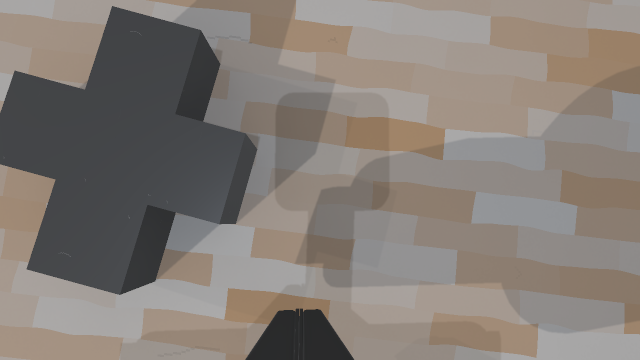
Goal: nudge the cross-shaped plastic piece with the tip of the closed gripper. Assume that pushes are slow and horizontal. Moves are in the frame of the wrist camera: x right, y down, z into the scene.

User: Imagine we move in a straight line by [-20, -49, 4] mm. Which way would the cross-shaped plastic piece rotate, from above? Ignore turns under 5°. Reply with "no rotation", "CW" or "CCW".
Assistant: CCW

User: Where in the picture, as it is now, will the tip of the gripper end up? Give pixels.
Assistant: [229, 142]

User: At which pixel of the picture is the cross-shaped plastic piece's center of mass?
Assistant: [135, 154]
